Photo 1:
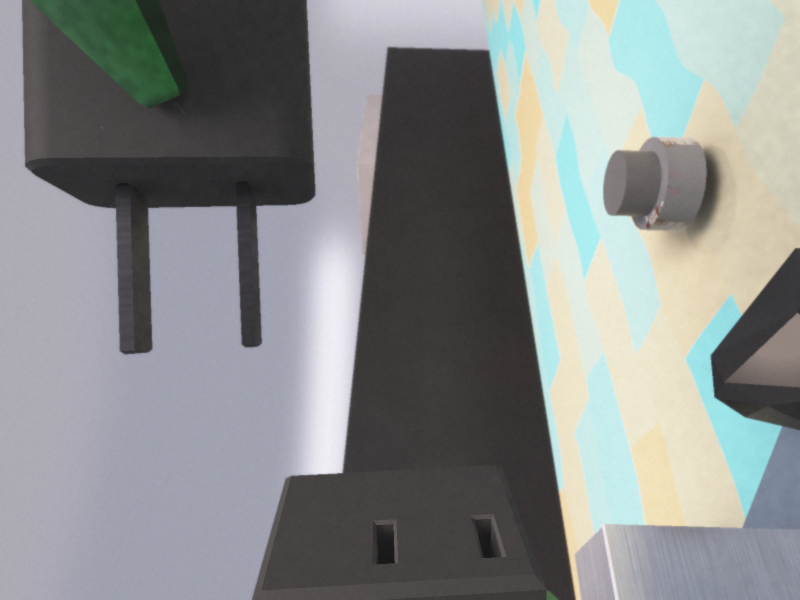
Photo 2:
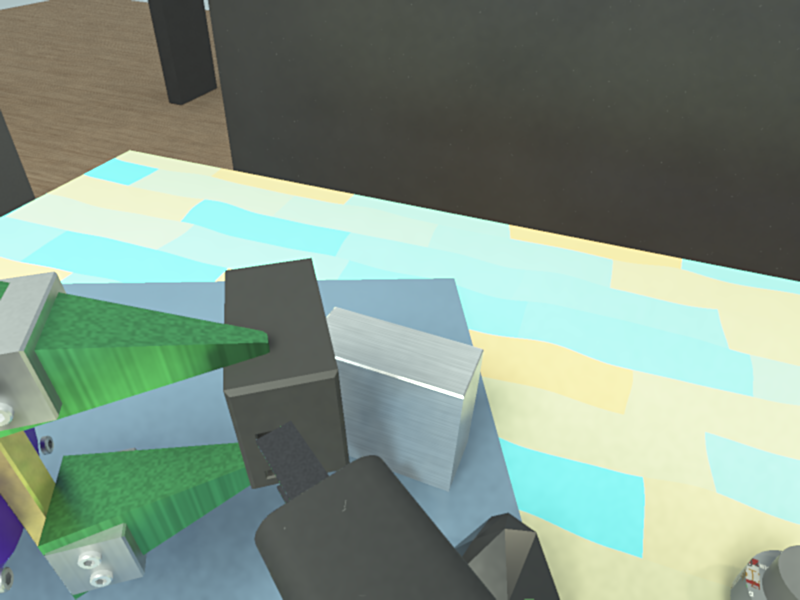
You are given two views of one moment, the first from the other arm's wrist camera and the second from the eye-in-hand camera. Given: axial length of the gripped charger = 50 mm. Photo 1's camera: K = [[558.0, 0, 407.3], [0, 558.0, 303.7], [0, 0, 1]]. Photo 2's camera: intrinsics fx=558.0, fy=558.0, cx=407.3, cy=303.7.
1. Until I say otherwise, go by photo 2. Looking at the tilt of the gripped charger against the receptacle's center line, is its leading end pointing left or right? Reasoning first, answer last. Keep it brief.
Leading end at (283, 455)
20 mm back along its center line: (340, 545)
If it were straight, that would be at (294, 565)
The difference has a component of 47.9 px right
At about 7.19 px/mm, that's 47.9 / 7.19 = 6.7 mm
Its tail end leans asin(6.7 / 20) = 20° that way, so its leading end points left
Answer: Left
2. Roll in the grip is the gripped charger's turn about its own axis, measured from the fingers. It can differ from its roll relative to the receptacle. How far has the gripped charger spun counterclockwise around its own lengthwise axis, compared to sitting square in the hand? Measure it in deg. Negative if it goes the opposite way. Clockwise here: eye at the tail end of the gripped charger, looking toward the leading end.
7
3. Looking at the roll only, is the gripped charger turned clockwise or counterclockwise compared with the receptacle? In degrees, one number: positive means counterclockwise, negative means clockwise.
6
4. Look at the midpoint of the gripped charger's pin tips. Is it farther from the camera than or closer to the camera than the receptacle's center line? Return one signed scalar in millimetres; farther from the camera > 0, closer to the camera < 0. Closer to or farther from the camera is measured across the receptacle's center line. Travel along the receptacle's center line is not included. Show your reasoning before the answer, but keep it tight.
Photo 2: leading end at (283, 455), receptacle at (277, 454)
Photo 1: leading end at (195, 350), receptacle at (436, 537)
Let g be the gap along the axis, d the offset away from photo 2's camera, and s the offset to the right in photo 2
s ≈ 1.1 mm
In photo 2 it looks 0.4 mm out along the axis: 0.75 g + 0.66 d = 0.4
In photo 1 it looks -27.3 mm across the axis (right is positive): 1.0 d = -27.3
Solving: g = 24.6 mm, d = -27.3 mm
Answer: -27.3
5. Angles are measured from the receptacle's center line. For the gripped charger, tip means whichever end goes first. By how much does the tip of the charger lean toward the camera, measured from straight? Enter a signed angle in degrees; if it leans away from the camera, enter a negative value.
-2°
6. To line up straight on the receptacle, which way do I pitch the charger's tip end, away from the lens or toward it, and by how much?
Toward the lens, 2°
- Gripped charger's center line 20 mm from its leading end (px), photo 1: (189, 178)
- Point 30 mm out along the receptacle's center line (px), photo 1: (432, 305)
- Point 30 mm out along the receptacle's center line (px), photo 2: (288, 576)
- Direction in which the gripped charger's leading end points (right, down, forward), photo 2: [-0.56, -0.46, 0.69]
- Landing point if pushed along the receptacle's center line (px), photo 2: (274, 362)
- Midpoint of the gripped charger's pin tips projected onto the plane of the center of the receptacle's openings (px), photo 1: (222, 531)
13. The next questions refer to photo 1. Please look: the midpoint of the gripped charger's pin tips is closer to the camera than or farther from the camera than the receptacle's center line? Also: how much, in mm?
7.4 mm farther
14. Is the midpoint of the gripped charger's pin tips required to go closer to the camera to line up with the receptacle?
Yes
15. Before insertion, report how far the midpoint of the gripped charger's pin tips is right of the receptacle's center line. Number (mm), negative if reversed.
-26.3
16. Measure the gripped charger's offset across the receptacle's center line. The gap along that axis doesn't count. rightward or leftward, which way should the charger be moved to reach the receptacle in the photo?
rightward
